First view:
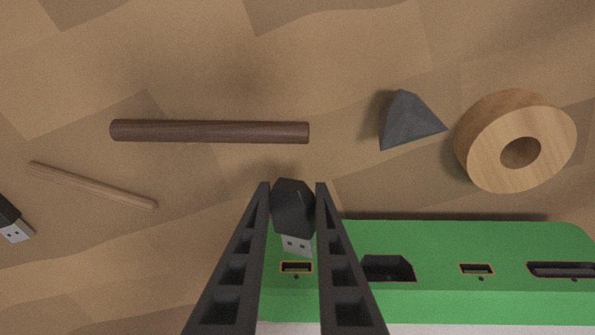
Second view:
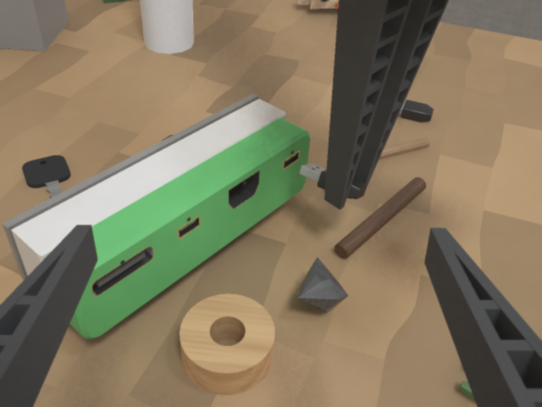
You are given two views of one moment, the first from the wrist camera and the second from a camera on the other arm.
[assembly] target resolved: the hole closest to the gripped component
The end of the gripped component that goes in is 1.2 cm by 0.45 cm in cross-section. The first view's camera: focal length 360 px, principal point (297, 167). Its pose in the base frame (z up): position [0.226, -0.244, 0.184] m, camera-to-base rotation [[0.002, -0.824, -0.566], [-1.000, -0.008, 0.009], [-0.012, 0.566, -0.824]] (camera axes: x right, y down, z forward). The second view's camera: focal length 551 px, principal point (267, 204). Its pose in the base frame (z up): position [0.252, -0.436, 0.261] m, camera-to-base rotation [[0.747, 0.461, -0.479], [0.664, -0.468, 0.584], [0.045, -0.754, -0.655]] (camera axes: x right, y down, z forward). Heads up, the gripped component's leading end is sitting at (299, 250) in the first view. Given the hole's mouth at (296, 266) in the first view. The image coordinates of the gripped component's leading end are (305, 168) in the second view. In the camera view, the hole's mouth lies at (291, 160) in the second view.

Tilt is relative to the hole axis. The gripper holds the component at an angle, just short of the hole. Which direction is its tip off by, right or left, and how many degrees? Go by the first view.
Right, 7 degrees
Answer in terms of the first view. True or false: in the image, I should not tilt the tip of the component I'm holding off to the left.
False
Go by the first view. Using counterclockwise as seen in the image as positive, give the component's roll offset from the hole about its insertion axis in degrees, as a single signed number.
-23
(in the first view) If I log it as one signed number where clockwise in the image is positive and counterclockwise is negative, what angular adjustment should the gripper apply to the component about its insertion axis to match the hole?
-23°
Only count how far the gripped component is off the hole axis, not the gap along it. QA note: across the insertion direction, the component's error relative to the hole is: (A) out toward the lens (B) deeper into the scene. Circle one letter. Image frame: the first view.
A
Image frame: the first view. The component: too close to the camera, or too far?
Too close
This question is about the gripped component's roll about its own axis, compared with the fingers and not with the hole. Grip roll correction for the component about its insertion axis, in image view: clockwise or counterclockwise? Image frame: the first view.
counterclockwise
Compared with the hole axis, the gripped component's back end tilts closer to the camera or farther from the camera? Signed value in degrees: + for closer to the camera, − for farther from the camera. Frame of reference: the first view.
+1
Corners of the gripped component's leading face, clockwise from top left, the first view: (288, 243), (316, 250), (311, 258), (283, 251)
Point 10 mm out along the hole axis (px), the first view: (296, 250)
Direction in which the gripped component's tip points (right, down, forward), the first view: [0.12, 0.81, 0.57]
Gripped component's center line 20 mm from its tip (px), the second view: (338, 182)
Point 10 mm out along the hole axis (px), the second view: (305, 168)
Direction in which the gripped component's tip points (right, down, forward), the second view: [-0.82, -0.39, 0.41]
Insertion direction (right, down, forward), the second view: [-0.75, -0.46, 0.48]
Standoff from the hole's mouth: 1.1 cm
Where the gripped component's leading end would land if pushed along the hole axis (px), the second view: (289, 159)
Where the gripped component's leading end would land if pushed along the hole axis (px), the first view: (299, 268)
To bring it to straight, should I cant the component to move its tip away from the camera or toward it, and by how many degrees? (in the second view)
Tip away from the camera, 5°
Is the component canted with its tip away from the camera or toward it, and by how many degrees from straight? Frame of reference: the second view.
Tip toward the camera, 5°
